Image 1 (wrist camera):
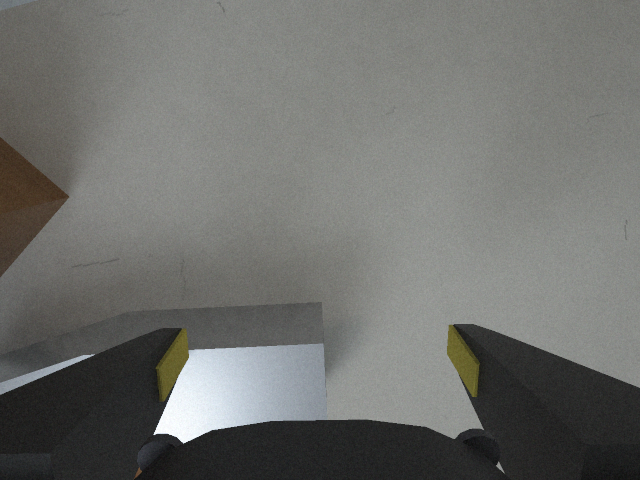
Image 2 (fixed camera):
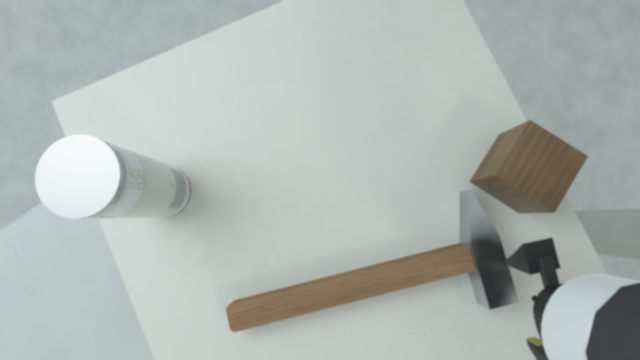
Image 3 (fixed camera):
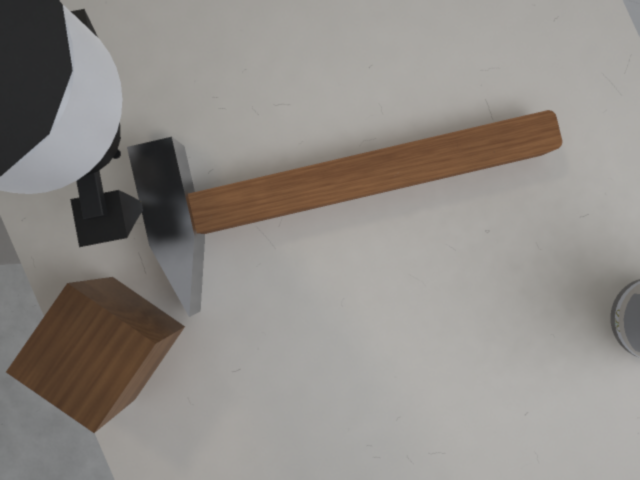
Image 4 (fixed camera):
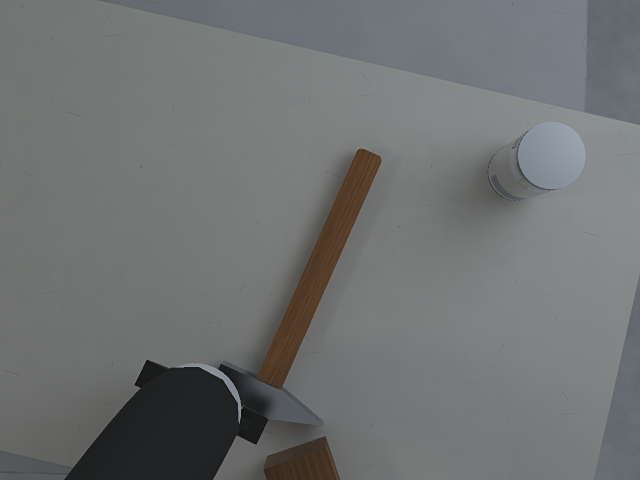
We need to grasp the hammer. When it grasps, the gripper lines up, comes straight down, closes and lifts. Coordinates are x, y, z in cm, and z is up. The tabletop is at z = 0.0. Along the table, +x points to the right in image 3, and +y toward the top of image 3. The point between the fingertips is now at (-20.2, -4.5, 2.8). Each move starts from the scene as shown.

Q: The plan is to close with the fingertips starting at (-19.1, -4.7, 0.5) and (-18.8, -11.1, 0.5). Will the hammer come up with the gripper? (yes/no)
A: no

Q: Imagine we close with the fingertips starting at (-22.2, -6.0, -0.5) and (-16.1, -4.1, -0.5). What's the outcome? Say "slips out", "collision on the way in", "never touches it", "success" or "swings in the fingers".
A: collision on the way in

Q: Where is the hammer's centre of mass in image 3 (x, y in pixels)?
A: (197, 208)

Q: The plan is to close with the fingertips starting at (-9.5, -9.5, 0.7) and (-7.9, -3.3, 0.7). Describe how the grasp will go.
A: It swings in the fingers, since they grip too far from its center of mass.

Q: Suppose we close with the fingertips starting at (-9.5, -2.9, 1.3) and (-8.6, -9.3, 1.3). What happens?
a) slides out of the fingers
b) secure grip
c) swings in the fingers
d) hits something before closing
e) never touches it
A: c

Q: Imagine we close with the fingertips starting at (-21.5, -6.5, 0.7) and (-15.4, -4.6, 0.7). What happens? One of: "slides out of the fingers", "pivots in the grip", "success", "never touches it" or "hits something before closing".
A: success

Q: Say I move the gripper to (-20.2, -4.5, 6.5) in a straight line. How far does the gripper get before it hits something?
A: All the way

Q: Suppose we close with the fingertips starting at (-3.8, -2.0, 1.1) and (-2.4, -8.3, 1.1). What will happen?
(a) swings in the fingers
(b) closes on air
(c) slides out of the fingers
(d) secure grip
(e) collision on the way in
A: a

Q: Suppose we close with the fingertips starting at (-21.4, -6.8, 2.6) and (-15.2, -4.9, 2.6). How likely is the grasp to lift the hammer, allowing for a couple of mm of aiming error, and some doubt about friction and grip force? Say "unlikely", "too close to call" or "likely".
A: too close to call
